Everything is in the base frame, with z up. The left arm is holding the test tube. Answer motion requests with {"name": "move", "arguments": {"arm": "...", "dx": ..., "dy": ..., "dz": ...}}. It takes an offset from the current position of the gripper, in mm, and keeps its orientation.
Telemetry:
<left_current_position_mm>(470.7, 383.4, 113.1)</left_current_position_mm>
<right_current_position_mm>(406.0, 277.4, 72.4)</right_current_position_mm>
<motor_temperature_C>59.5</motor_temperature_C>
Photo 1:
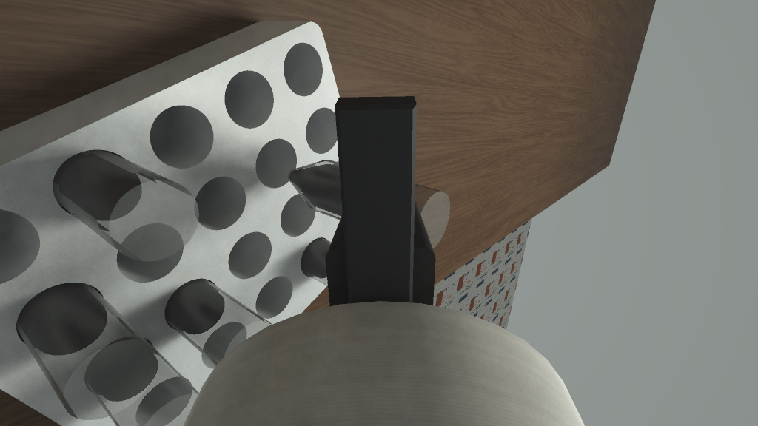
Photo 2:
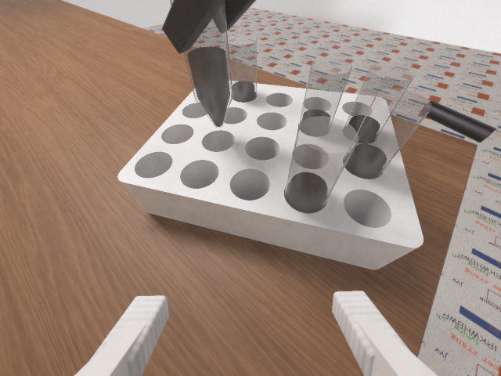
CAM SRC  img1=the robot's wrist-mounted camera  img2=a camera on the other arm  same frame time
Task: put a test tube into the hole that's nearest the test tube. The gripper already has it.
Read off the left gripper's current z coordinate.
113.1
